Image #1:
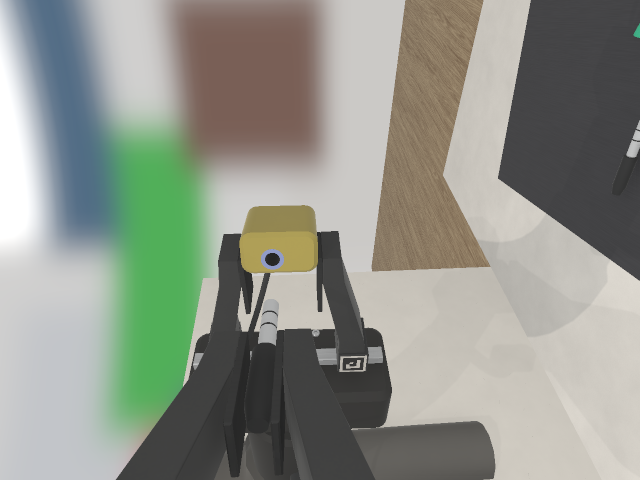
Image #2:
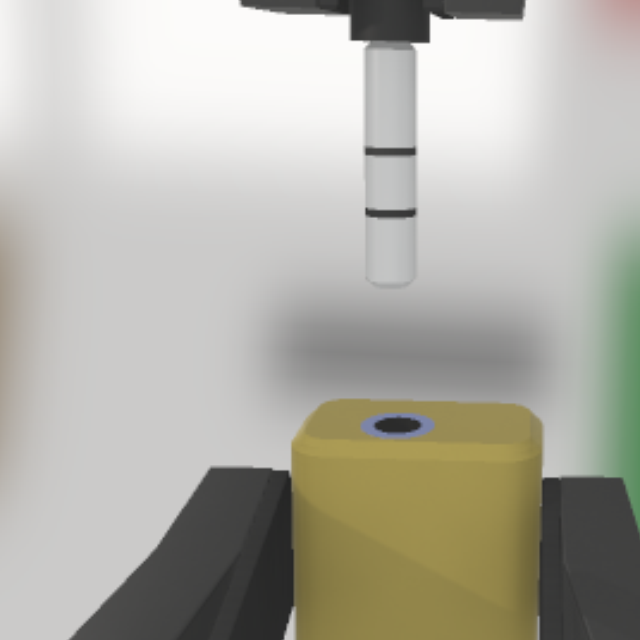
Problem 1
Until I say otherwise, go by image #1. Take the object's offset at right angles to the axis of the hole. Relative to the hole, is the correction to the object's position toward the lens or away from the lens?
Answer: Toward the lens
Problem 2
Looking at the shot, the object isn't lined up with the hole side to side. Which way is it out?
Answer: Right
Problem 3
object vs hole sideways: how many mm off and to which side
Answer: 1.6 mm, right
